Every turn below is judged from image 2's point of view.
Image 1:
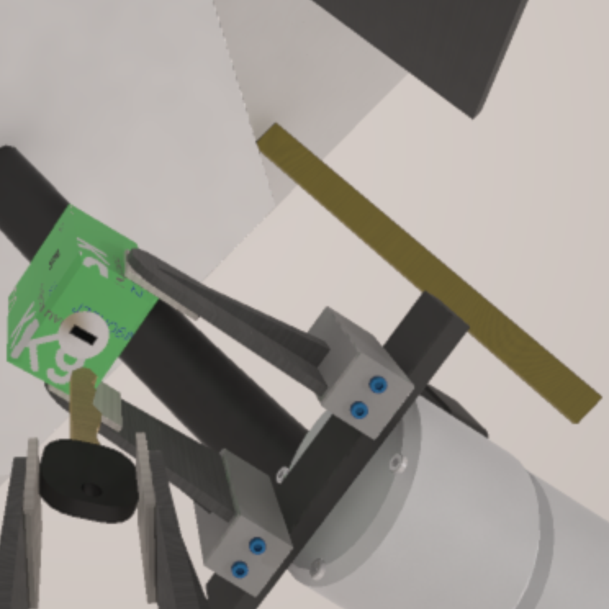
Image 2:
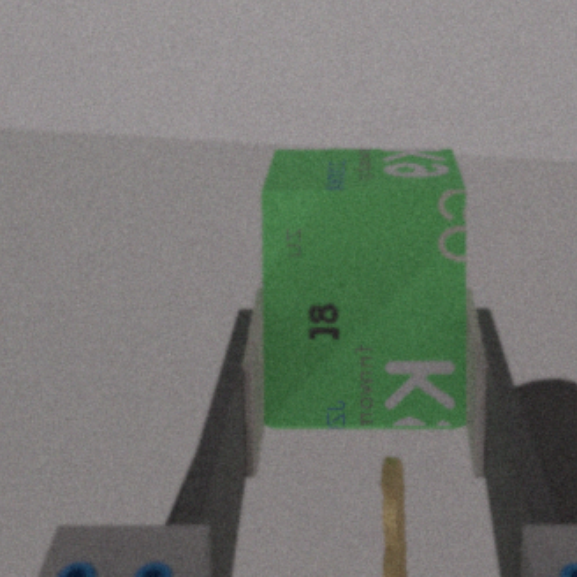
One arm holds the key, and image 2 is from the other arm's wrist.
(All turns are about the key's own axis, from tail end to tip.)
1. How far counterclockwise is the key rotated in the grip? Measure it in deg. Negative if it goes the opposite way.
16
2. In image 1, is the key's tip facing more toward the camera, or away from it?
Away
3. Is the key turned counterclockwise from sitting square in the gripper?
Yes
